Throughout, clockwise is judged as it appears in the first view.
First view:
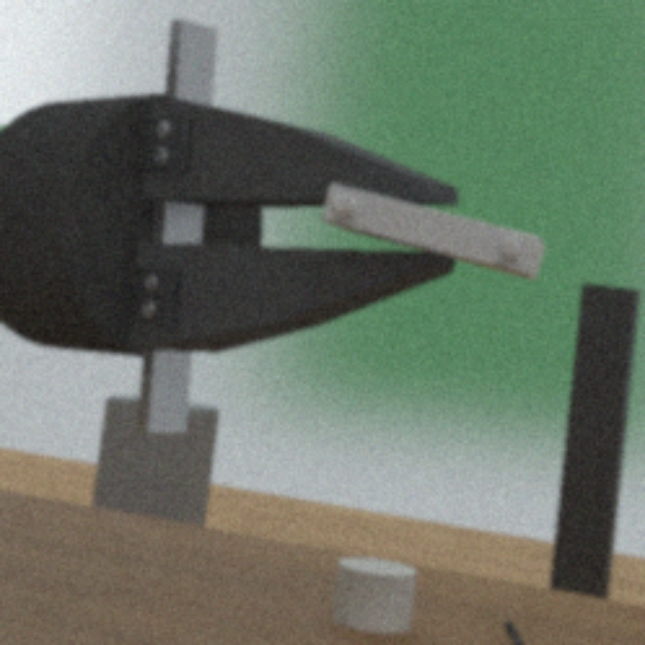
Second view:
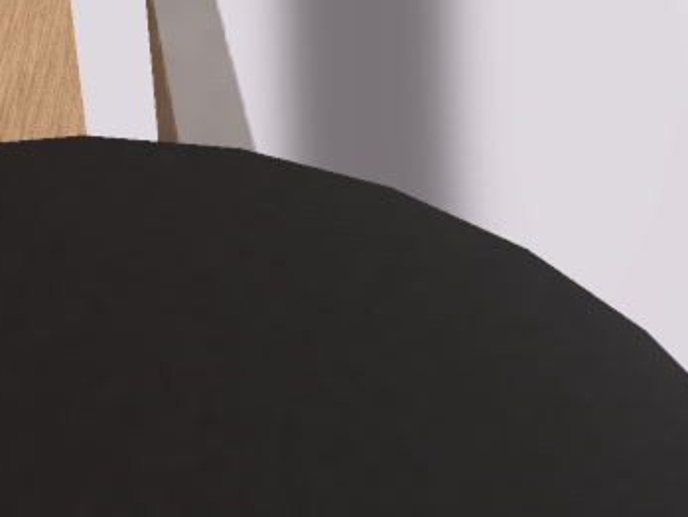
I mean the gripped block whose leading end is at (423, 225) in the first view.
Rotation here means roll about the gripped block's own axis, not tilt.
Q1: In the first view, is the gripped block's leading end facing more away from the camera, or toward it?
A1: toward
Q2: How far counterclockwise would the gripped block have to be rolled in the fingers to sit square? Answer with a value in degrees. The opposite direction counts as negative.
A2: +11
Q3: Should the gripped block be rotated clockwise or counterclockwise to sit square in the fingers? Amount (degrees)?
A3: counterclockwise, 11 deg
